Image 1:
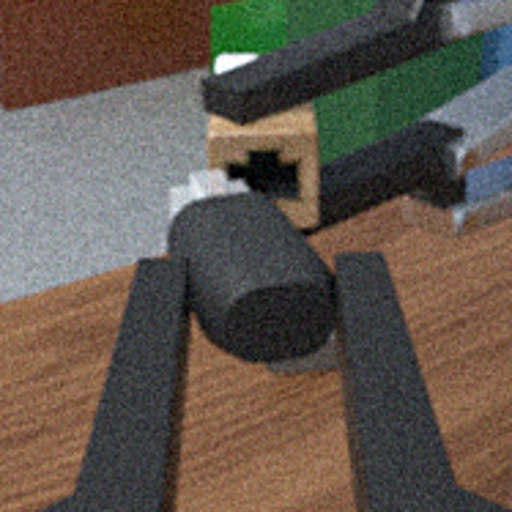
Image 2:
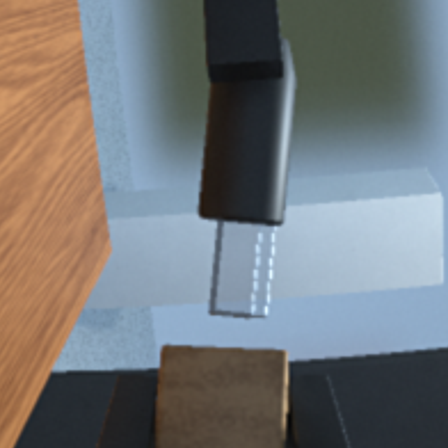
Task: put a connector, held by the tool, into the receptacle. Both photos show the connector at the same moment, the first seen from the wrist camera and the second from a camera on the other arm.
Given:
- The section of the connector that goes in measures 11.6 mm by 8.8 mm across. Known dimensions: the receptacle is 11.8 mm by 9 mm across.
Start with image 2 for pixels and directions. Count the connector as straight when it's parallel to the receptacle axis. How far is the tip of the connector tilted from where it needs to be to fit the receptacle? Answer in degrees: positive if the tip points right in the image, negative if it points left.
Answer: -3°
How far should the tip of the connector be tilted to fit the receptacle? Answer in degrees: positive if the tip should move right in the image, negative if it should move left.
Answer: +3°
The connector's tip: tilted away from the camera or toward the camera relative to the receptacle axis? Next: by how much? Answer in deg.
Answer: away, 14°
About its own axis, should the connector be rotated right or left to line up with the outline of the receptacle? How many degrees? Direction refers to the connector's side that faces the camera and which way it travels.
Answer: 0°
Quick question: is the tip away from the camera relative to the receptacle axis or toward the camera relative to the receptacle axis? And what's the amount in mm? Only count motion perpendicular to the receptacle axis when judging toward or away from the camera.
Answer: away, 9.2 mm
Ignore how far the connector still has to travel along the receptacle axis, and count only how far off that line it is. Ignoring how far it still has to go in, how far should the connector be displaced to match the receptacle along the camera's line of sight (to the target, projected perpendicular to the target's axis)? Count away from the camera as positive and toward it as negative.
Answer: -9.2 mm
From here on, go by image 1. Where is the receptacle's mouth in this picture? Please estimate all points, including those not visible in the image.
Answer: [263, 181]
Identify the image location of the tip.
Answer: [206, 203]
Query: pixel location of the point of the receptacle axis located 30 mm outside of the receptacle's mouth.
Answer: [265, 262]
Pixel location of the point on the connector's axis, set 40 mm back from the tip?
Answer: [270, 307]
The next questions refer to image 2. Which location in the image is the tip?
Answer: [232, 314]
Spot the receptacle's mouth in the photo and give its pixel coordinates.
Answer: [228, 354]
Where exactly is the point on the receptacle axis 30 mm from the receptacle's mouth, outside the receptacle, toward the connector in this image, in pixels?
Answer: [237, 165]
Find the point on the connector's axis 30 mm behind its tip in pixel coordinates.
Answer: [249, 130]
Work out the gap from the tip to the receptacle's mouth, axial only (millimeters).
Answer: 7.8 mm
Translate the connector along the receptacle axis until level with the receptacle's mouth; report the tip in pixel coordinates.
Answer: [229, 361]
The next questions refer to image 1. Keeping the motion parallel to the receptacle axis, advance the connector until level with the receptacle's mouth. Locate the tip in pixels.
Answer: [208, 184]
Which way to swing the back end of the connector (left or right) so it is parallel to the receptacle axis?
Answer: left
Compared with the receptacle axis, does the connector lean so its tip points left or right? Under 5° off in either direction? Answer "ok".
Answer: left
